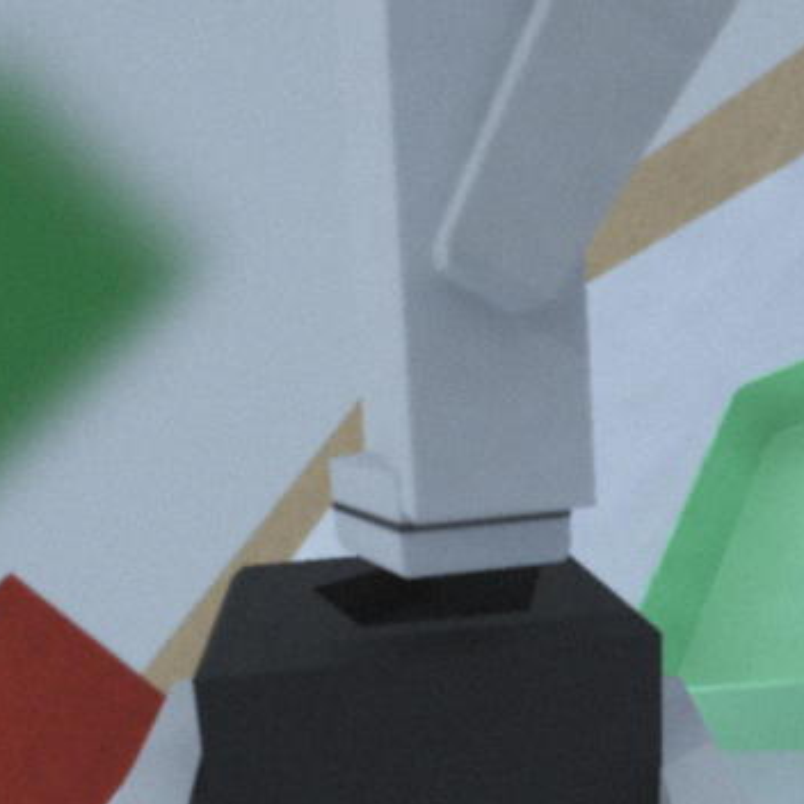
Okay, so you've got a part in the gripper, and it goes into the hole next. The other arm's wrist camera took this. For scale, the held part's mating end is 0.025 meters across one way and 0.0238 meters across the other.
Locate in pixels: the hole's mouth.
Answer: (432, 587)
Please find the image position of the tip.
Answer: (463, 544)
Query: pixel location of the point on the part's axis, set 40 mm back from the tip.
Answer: (439, 117)
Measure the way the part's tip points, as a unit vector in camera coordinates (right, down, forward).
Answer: [0.06, 0.97, 0.23]
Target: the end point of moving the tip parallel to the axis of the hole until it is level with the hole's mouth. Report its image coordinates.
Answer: (467, 626)
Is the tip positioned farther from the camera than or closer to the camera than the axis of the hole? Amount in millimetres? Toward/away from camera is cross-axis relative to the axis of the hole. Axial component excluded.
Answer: Closer, 15.1 mm
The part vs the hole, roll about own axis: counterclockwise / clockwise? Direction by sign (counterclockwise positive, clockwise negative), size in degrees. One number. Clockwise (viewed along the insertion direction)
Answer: 3.5
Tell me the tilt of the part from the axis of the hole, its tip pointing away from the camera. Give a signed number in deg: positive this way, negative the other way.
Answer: 0.0
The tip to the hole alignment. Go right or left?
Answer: Left
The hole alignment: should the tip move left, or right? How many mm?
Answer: Left, 3.7 mm
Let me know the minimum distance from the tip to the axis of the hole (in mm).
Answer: 15.6 mm
